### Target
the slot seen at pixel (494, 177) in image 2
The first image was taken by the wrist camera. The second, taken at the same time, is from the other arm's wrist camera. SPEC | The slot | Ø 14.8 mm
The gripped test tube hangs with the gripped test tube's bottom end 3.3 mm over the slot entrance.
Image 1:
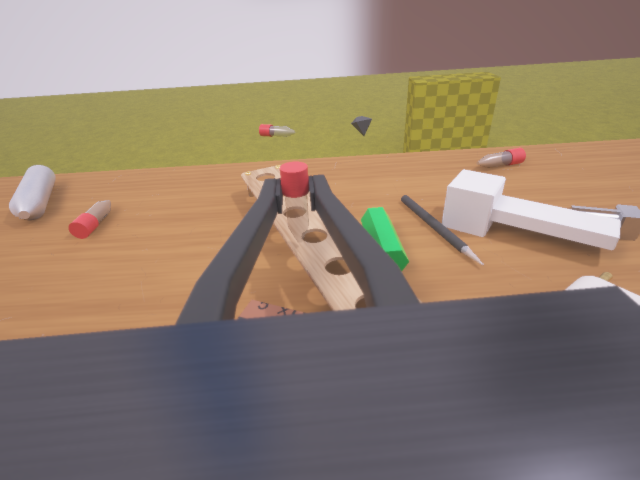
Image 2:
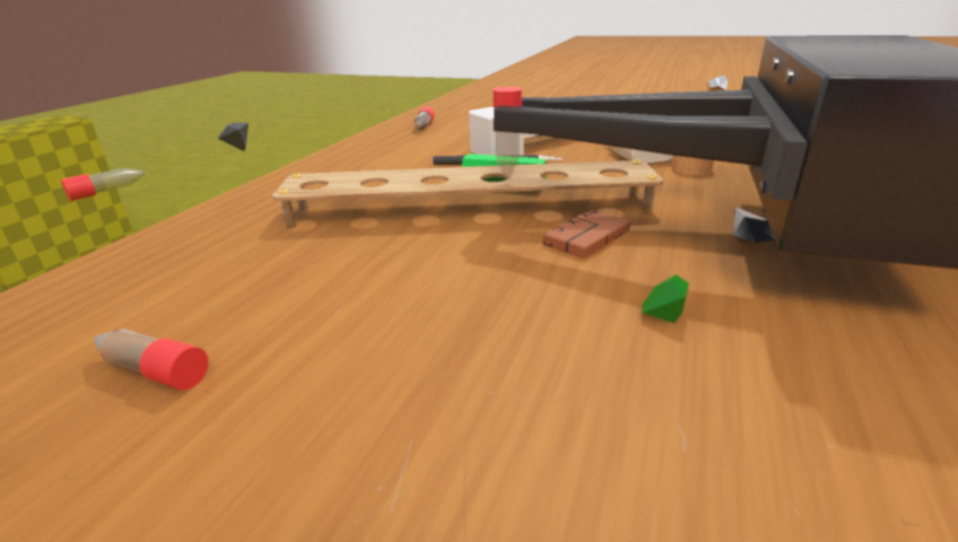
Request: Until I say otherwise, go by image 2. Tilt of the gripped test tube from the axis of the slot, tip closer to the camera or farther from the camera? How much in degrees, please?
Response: 1° closer
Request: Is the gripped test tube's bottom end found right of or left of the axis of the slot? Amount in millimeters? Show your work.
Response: Tip at (507, 177), slot at (494, 177)
Gap along the axis ≈ 3.3 mm
Pushed straight in, it lands at (507, 184)
Its miss has a component of 13.1 px right
Scale that way ≈ 1.97 px/mm
Offset = 13.1 / 1.97 = 6.6 mm
Final answer: 6.6 mm right
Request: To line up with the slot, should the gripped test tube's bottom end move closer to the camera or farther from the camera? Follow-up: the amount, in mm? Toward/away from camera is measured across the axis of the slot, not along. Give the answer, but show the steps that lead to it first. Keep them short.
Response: Image 2: tip at (507, 177), slot at (494, 177)
Image 1: tip at (299, 241), slot at (314, 235)
Let g be the gap along the axis, d the offset away from image 2's camera, and s the offset to the right in image 2
s ≈ 6.6 mm
In image 2 it looks -0.3 mm out along the axis: 0.95 g + 0.32 d = -0.3
In image 1 it looks -8.0 mm across the axis (right is positive): 0.95 d + 0.3 s = -8.0
Solving: g = 3.2 mm, d = -10.5 mm
Final answer: 10.5 mm farther
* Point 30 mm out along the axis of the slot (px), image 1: (310, 187)
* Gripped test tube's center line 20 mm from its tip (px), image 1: (297, 208)
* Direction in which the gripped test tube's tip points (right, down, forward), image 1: [0.04, 0.84, 0.55]
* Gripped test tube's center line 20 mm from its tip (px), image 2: (507, 137)
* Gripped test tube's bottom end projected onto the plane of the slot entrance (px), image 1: (300, 246)
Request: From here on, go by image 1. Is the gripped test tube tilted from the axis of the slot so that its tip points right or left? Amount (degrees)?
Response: 1° left
